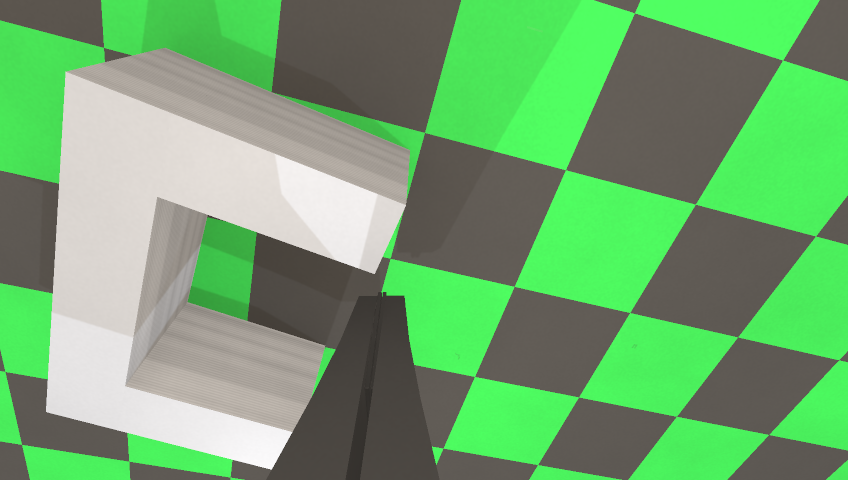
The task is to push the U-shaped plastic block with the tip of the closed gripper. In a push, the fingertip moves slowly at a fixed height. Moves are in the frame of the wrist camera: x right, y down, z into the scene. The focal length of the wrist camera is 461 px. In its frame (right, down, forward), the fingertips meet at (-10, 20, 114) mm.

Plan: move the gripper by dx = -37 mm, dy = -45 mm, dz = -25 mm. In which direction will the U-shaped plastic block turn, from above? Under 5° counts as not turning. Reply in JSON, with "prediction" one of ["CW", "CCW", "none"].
{"prediction": "CCW"}

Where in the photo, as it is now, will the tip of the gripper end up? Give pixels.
(179, 107)
